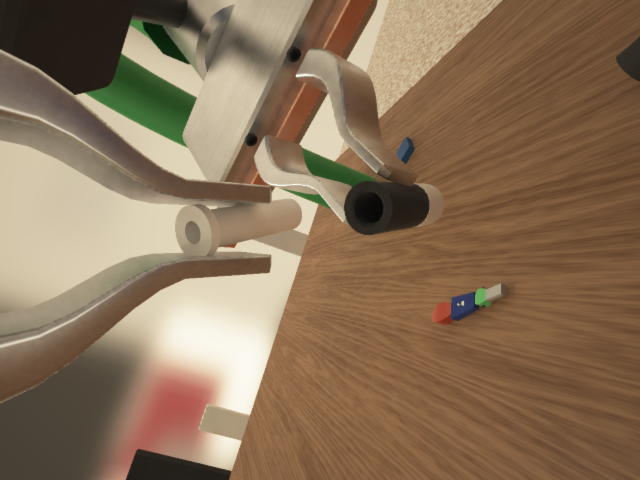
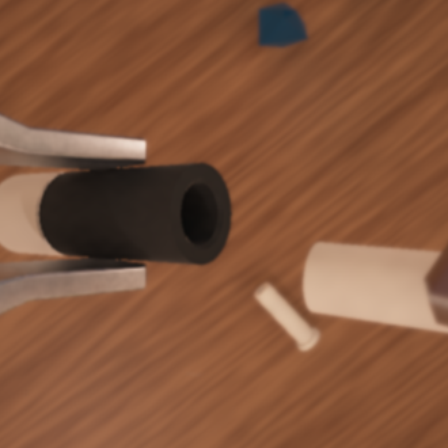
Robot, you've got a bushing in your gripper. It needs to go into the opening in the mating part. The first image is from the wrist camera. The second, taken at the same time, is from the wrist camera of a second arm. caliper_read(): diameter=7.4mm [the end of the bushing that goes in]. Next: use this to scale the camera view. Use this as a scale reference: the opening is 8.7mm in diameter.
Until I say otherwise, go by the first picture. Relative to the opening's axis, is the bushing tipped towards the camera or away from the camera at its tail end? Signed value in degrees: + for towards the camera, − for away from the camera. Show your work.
If it were straight, the bushing would be seen about 39° from end-on
It's seen about 38° from end-on
Its tail end leans 39 - 38 = 1° towards the camera, so its tip points away from the camera
Answer: 1
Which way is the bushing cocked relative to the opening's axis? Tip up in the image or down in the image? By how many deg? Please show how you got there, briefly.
Tip at (289, 213)
20 mm back along its center line: (227, 225)
If it were straight, that would be at (225, 218)
The difference has a component of 7.9 px down in the image
At about 5.08 px/mm, that's 7.9 / 5.08 = 1.6 mm
Its tail end leans asin(1.6 / 20) = 5° that way, so its tip points up in the image
Answer: 5 degrees up
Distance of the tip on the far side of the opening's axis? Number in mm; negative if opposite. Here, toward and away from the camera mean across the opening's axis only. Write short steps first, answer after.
The first picture: tip at (289, 213), opening at (367, 208)
The second picture: tip at (317, 276), opening at (203, 213)
Let g be the gap along the axis, d the offset away from the first picture's camera, and s the offset downward in the first picture
s ≈ 0.2 mm
In the first picture it looks 18.2 mm out along the axis: 0.47 g + 0.88 d = 18.2
In the second picture it looks 12.1 mm out along the axis: 0.8 g - 0.44 d + 0.4 s = 12.1
Solving: g = 20.4 mm, d = 9.8 mm
Answer: 9.8
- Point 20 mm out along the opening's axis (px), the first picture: (324, 210)
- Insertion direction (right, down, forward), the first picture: [0.59, -0.09, 0.80]
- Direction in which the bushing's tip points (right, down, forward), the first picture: [0.58, -0.17, 0.80]
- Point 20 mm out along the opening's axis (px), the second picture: (340, 213)
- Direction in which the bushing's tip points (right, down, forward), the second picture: [-0.84, -0.05, 0.53]
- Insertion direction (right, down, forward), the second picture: [-0.81, 0.00, 0.58]
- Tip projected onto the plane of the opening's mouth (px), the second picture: (169, 266)
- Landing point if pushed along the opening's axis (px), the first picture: (335, 210)
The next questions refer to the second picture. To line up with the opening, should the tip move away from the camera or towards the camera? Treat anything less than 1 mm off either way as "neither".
Away
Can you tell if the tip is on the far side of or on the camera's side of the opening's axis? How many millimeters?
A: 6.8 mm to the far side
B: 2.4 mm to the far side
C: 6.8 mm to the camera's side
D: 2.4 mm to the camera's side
C
